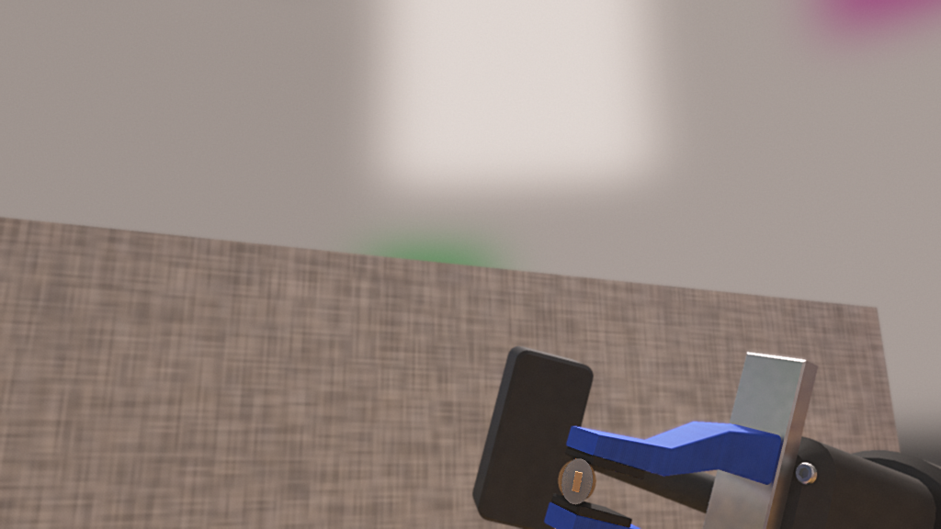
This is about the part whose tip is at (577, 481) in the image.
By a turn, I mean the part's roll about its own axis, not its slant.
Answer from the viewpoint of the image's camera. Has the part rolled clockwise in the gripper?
no
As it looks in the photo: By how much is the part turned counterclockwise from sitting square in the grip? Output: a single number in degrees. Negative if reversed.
+5
